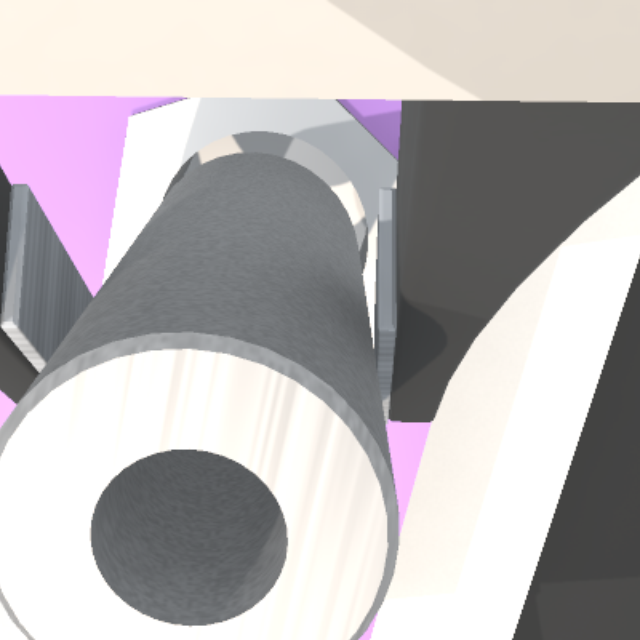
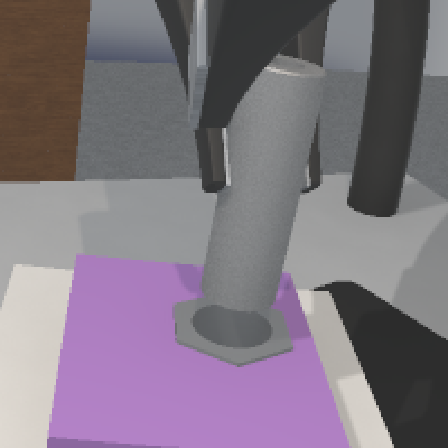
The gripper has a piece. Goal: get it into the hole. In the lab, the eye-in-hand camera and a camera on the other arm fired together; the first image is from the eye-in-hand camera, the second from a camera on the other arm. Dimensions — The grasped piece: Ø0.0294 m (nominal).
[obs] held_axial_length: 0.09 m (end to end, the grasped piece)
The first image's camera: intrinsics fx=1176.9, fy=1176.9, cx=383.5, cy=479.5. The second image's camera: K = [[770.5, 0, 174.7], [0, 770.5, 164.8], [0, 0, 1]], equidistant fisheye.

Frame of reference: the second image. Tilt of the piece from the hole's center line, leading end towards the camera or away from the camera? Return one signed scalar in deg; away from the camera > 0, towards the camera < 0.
-1

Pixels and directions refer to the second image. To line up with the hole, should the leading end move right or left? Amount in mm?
Right, 0.2 mm

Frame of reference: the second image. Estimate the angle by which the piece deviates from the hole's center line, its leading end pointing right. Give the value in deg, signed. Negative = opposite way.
-2

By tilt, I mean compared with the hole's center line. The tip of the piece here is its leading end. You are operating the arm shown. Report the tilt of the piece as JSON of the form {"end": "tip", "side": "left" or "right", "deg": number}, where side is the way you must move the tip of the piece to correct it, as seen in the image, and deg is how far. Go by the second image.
{"end": "tip", "side": "right", "deg": 2}
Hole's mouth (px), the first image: (263, 240)
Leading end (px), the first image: (254, 260)
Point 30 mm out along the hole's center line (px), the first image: (244, 287)
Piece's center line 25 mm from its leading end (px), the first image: (243, 305)
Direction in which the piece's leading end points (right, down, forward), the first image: [-0.05, -0.39, 0.92]
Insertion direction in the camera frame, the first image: [-0.02, -0.39, 0.92]
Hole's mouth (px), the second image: (232, 325)
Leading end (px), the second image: (238, 291)
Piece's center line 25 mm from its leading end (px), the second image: (250, 233)
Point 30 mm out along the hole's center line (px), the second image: (244, 258)
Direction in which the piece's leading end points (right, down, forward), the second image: [-0.15, 0.93, 0.34]
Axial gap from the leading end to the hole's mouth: 15.1 mm
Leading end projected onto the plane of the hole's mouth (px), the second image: (231, 324)
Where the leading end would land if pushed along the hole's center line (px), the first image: (262, 238)
